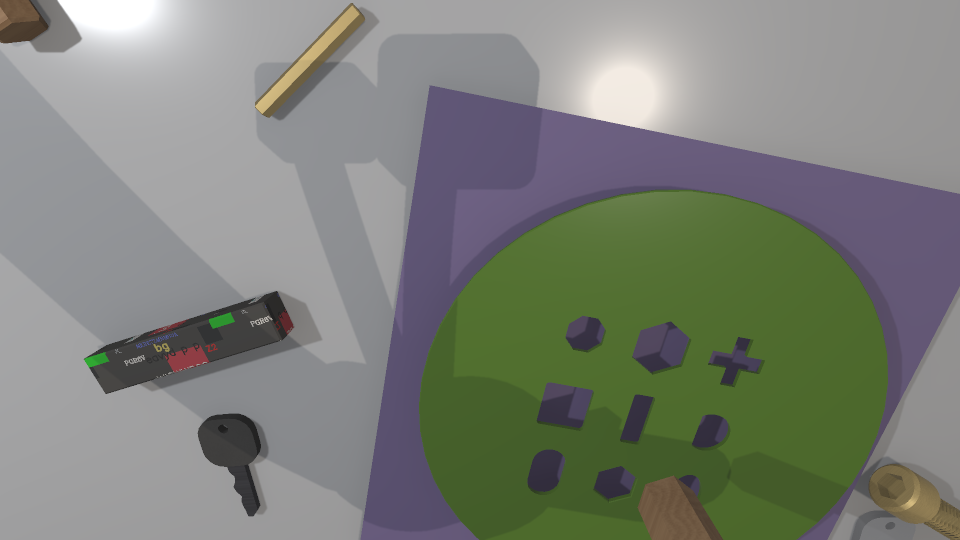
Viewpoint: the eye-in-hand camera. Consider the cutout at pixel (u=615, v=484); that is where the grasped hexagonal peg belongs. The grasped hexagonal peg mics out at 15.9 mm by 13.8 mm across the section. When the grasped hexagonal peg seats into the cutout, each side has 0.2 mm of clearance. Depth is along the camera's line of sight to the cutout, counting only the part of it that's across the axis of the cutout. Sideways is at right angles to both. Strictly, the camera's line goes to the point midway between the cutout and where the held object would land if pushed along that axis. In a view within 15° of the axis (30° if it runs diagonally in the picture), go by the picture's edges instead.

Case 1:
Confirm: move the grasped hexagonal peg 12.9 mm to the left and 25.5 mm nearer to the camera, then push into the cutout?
Not yet. That move goes the wrong way. Swing the grasped hexagonal peg's tail end 3° to the left, pivoting on its tip. Move the grasped hexagonal peg 12.9 mm to the left and 25.5 mm further from the camera. Then push it straight in.
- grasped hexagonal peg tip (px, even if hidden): (664,496)
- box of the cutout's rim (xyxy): [594, 467, 636, 501]
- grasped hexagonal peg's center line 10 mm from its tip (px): (678,524)
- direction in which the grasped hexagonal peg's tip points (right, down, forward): [-0.03, -0.29, 0.96]
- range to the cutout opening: 20.5 cm

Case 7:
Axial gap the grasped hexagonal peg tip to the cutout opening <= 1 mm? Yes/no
no
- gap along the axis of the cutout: 37.4 mm
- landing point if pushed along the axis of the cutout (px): (628,418)
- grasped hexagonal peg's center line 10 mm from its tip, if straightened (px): (677,525)
